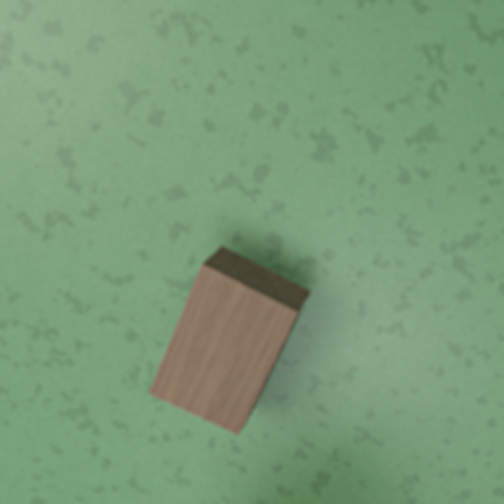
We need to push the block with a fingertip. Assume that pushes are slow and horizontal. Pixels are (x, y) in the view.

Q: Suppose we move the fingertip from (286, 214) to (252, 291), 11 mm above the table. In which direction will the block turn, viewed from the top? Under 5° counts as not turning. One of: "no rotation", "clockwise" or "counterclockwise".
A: no rotation
